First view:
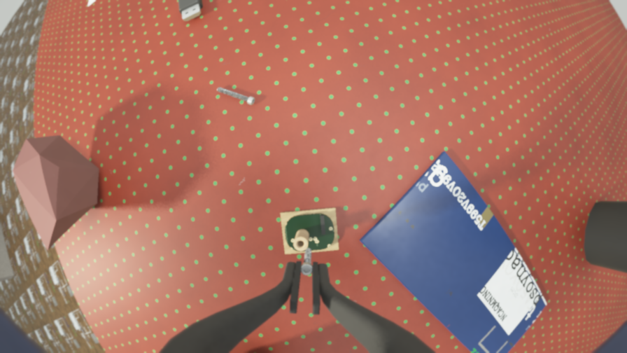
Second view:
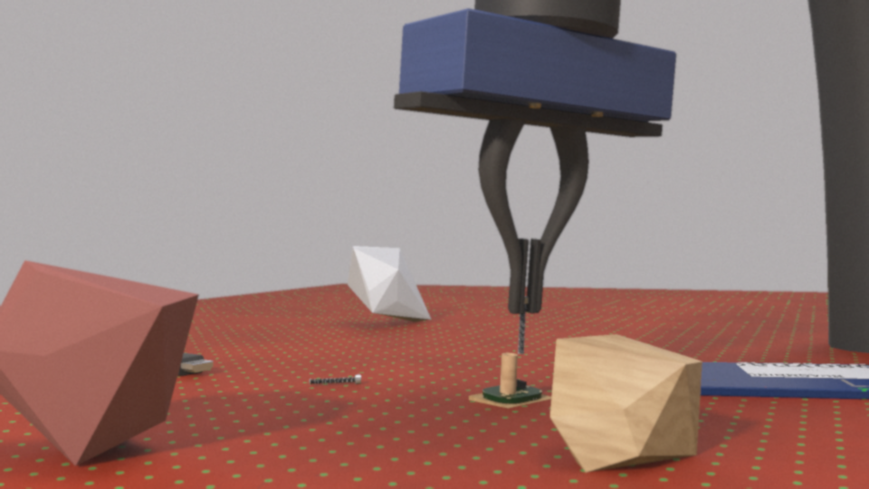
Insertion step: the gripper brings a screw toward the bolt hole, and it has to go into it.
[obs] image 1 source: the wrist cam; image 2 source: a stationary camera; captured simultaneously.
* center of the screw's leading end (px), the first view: [308, 250]
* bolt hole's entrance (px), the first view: [300, 244]
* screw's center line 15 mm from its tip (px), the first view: [307, 261]
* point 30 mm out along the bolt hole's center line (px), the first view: [295, 267]
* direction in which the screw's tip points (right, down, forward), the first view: [0.01, 0.00, 1.00]
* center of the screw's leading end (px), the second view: [520, 353]
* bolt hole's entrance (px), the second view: [509, 354]
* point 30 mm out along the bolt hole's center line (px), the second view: [512, 286]
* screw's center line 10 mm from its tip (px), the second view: [521, 330]
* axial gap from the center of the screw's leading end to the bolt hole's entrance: 0.6 mm
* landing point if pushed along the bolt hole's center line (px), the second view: [520, 355]
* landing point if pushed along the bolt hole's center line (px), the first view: [308, 250]
